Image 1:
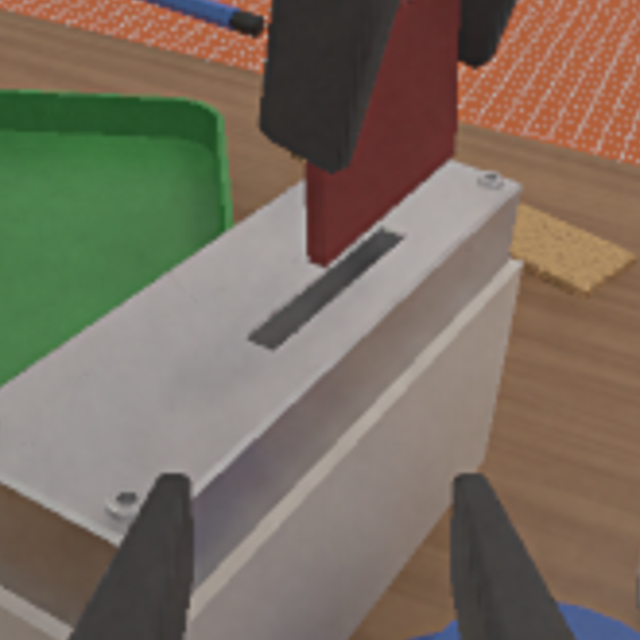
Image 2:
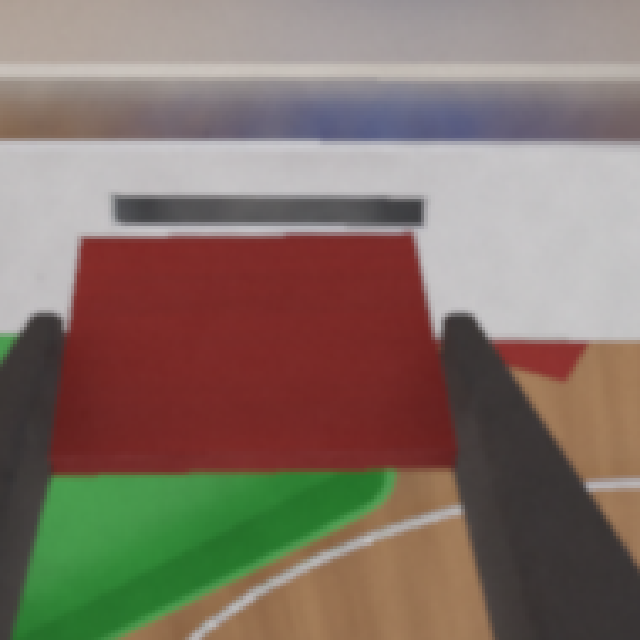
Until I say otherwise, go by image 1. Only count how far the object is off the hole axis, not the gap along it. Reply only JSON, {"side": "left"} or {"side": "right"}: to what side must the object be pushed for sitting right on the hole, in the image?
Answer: {"side": "left"}
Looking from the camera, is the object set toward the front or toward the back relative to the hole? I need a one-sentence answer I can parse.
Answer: It is set toward the front.
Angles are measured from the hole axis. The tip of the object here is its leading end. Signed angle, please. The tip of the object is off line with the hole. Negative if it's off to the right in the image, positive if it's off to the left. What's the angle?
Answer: -7.5°
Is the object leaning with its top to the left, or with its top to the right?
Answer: Top to the left
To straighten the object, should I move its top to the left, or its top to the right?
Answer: Top to the right
